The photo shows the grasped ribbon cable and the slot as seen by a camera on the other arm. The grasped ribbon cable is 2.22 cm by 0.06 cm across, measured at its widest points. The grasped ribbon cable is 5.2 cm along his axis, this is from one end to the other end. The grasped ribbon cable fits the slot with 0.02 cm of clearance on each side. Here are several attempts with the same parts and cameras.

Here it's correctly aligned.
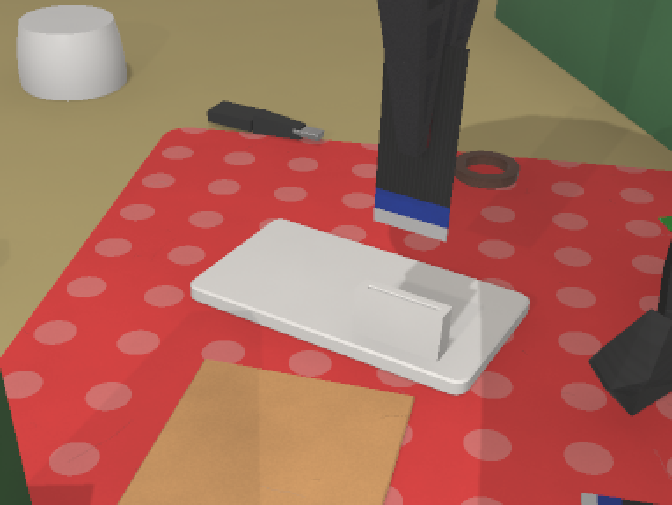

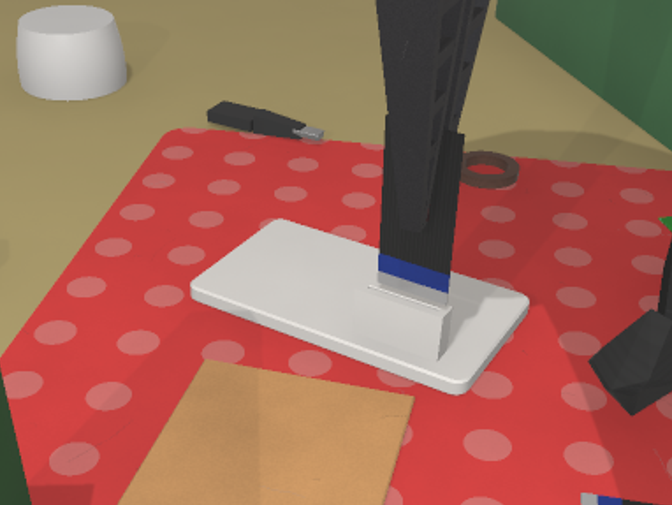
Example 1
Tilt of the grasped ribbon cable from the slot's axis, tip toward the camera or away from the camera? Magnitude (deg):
3 degrees away

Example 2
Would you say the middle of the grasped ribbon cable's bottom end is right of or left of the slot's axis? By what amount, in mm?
2.3 mm right

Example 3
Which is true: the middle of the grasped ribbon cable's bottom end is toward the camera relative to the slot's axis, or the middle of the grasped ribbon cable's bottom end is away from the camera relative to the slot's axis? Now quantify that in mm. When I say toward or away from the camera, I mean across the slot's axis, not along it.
0.7 mm toward

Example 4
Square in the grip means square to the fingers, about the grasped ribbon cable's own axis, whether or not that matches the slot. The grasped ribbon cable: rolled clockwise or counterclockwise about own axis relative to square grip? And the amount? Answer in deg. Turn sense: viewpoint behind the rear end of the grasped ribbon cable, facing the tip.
8 degrees clockwise

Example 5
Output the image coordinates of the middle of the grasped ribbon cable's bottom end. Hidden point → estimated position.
(411, 293)

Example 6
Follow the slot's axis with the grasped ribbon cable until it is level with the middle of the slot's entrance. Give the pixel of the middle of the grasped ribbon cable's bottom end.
(411, 299)

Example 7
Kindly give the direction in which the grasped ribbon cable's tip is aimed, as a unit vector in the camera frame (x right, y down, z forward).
[0.01, 0.76, 0.65]

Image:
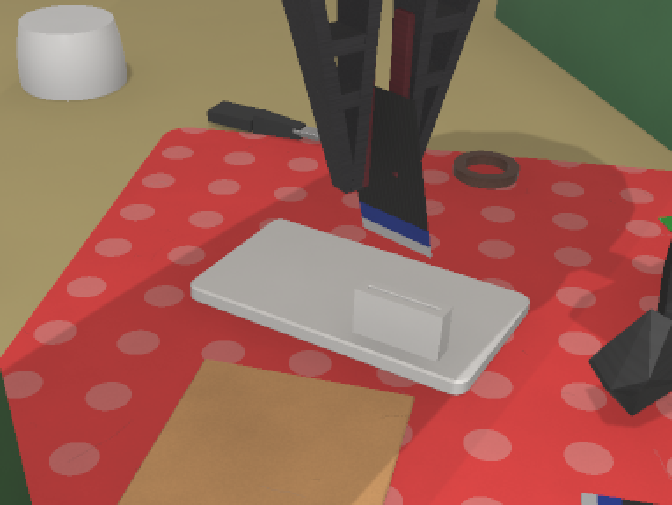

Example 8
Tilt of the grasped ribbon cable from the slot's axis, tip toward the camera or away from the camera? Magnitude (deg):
19 degrees away

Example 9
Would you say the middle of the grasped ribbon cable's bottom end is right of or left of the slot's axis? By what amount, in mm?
3.1 mm left

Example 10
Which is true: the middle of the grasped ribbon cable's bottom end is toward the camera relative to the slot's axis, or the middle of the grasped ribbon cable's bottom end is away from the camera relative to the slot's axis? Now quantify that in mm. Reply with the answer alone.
7.2 mm toward

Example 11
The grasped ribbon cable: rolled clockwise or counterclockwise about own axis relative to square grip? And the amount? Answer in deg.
16 degrees counterclockwise

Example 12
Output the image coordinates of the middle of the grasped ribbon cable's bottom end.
(397, 241)

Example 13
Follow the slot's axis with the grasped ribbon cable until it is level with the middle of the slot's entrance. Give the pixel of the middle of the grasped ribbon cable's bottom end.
(391, 310)

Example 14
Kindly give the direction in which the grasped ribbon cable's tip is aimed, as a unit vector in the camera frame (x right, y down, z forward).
[0.17, 0.55, 0.81]

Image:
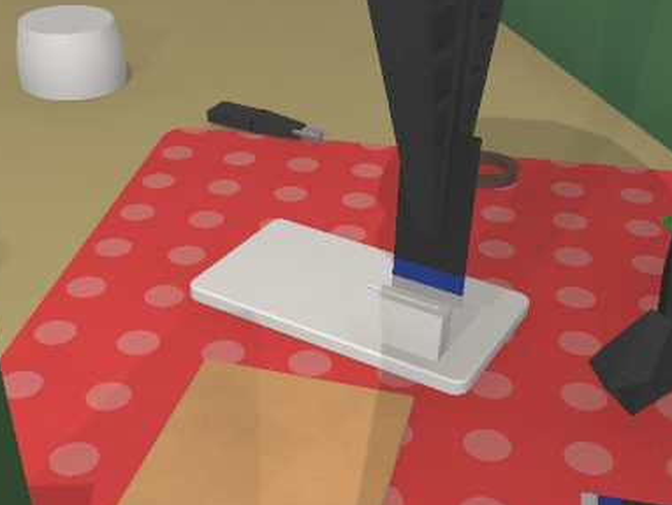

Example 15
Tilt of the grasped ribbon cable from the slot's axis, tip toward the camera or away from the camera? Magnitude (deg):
1 degree away

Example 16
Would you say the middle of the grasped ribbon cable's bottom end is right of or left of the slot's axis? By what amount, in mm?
6.6 mm right

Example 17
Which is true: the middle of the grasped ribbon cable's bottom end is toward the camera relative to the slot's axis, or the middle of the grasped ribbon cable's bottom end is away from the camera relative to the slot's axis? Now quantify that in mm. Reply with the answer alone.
1.5 mm away

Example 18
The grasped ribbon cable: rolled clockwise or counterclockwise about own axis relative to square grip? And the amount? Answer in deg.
0 degrees

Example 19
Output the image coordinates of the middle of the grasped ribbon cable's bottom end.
(426, 296)

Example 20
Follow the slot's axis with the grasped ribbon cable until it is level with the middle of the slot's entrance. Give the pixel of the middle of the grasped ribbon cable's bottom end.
(426, 296)

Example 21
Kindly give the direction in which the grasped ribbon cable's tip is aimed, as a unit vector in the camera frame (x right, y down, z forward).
[0.00, 0.77, 0.64]

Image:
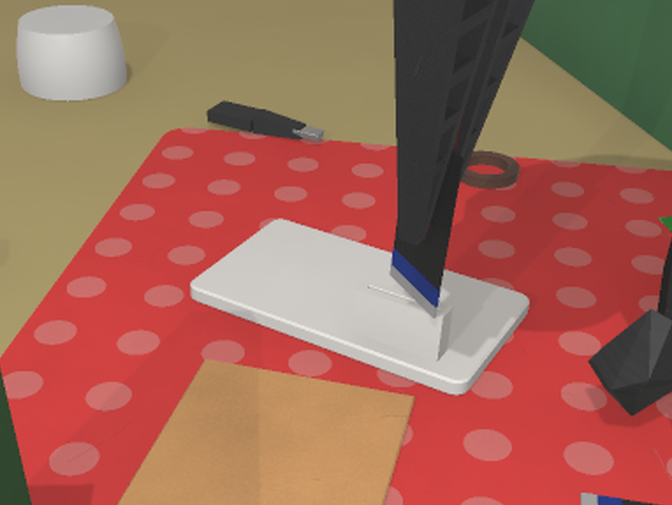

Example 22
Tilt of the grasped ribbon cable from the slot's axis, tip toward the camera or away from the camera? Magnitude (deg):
7 degrees away

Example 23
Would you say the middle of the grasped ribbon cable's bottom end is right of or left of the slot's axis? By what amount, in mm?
2.5 mm right

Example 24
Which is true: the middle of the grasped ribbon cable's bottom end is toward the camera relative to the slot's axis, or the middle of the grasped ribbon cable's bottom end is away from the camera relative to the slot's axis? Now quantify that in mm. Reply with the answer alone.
1.0 mm toward

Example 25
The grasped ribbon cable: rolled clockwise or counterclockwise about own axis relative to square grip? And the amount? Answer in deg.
28 degrees clockwise

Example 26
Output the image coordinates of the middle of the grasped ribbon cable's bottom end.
(412, 295)

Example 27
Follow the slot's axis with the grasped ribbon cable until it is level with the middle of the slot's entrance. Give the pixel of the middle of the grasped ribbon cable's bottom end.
(411, 300)

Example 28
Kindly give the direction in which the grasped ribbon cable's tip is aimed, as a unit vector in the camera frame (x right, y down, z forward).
[-0.04, 0.70, 0.72]

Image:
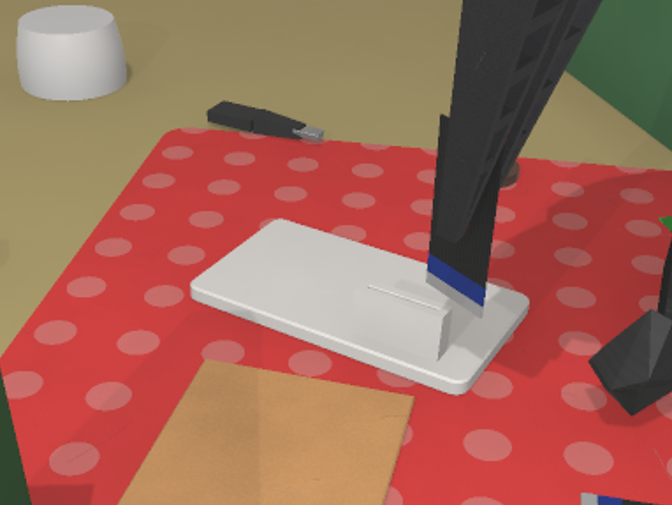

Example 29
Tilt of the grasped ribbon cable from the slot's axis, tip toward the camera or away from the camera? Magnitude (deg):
3 degrees away

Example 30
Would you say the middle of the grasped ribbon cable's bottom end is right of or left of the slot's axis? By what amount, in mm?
14.2 mm right

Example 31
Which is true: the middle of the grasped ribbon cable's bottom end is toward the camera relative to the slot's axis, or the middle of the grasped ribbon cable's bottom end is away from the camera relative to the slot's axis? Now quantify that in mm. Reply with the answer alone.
4.7 mm toward

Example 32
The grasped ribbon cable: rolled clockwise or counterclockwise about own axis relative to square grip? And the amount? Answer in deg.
19 degrees clockwise

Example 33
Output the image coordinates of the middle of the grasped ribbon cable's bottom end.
(453, 299)

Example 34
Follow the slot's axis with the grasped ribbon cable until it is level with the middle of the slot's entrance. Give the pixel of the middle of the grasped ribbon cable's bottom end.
(451, 311)

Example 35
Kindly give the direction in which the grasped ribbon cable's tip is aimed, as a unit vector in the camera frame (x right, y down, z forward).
[0.01, 0.75, 0.66]

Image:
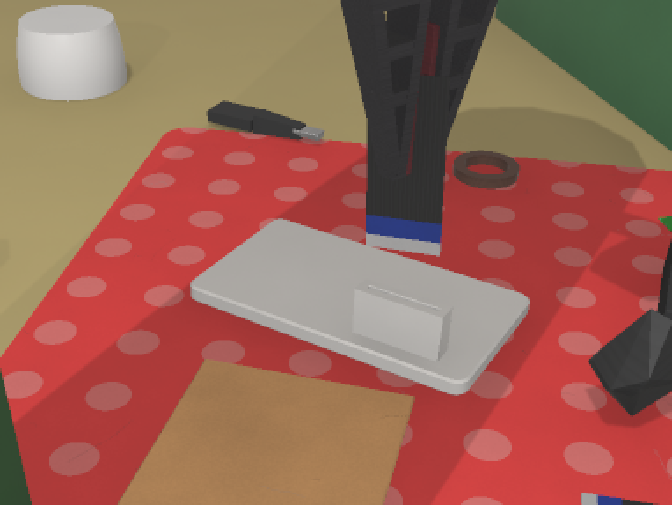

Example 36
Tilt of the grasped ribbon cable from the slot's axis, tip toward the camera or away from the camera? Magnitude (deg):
1 degree toward

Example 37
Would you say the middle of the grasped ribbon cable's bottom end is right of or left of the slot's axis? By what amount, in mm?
1.4 mm left

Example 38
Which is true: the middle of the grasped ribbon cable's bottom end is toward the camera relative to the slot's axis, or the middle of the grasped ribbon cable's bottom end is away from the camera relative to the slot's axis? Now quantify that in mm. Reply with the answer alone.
10.2 mm away

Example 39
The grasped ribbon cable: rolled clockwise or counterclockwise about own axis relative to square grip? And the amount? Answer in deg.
32 degrees counterclockwise

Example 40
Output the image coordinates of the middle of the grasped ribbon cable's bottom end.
(402, 250)

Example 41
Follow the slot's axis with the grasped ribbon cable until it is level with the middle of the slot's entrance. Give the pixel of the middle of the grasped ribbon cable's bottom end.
(400, 278)

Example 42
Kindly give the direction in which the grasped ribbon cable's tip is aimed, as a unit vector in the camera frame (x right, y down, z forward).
[0.03, 0.80, 0.59]

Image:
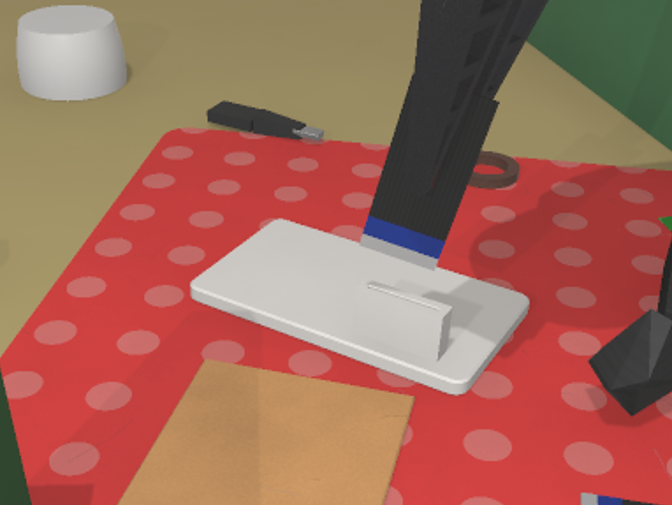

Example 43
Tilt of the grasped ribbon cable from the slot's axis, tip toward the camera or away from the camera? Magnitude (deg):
4 degrees away

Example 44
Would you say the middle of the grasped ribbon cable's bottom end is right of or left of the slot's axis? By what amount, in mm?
2.8 mm left

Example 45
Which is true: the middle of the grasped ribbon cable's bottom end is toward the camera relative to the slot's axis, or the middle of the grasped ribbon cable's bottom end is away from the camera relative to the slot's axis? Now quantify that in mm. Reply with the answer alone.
2.1 mm toward

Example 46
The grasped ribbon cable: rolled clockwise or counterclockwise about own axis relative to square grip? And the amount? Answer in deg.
21 degrees counterclockwise

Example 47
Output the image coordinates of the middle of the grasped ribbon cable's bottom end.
(396, 257)

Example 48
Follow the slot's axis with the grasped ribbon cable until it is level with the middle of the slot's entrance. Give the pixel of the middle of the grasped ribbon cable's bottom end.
(393, 300)

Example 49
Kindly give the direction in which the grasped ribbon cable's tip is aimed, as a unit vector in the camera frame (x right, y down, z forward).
[-0.22, 0.71, 0.67]
